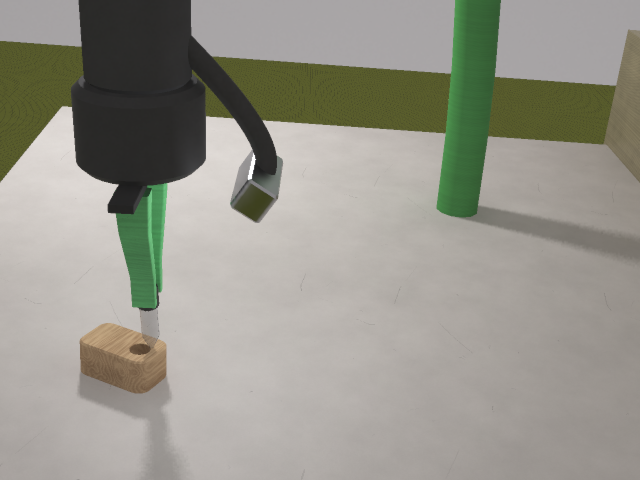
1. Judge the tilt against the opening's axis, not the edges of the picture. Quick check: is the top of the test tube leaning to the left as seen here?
Yes.

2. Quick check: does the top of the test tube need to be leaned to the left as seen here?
No.

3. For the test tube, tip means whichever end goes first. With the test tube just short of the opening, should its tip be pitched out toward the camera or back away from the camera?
Out toward the camera

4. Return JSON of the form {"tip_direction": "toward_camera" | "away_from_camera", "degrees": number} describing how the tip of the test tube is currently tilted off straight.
{"tip_direction": "away_from_camera", "degrees": 8.6}

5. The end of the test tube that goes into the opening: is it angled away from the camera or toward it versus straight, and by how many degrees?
Away from the camera, 8.6°

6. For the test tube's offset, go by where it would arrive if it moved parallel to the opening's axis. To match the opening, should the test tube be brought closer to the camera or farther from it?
Closer

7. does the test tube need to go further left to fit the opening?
yes

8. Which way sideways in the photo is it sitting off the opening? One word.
right

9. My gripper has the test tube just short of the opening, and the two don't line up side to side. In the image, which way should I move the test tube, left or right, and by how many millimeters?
Left, 8 mm
